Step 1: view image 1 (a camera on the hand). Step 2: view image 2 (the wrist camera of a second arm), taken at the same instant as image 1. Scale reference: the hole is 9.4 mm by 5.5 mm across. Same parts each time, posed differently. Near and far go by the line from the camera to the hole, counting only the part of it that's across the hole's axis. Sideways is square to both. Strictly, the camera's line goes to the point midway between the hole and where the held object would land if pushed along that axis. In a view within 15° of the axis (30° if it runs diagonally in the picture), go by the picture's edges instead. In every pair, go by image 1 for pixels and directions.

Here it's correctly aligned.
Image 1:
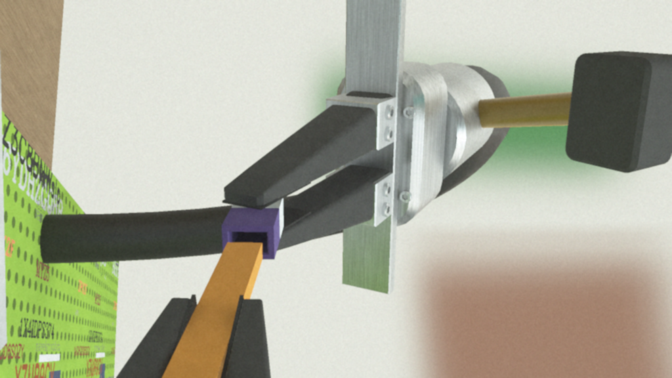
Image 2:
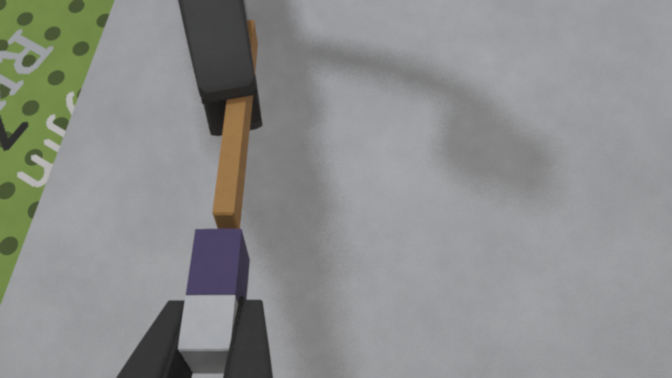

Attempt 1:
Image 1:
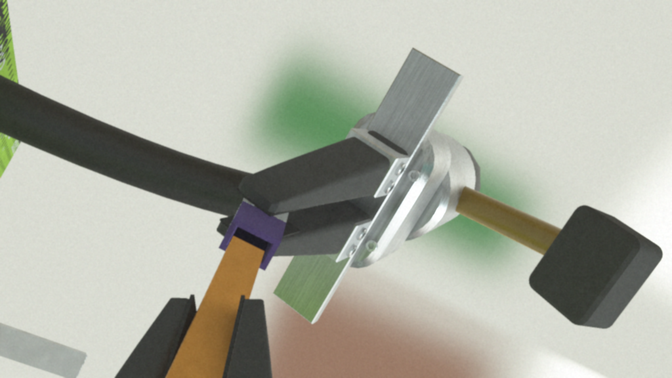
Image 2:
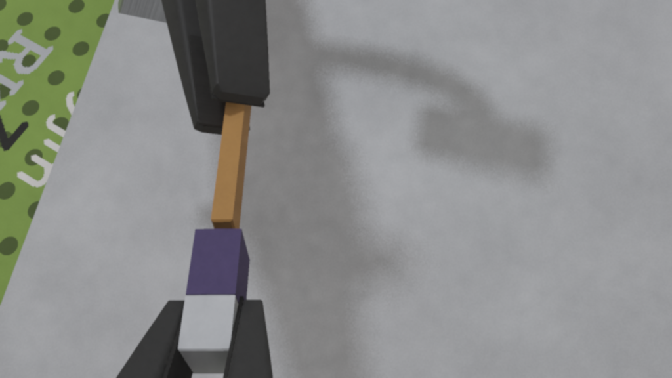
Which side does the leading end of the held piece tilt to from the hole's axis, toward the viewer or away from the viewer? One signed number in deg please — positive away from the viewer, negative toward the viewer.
0
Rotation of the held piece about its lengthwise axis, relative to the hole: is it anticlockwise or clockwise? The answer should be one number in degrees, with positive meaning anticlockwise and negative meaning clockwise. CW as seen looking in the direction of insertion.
0
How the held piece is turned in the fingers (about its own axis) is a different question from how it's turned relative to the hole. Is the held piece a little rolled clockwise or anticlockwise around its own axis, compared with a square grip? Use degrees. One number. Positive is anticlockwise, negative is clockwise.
-28
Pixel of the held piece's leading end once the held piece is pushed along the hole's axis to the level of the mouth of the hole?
(247, 244)
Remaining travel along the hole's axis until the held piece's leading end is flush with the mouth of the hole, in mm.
3.5 mm
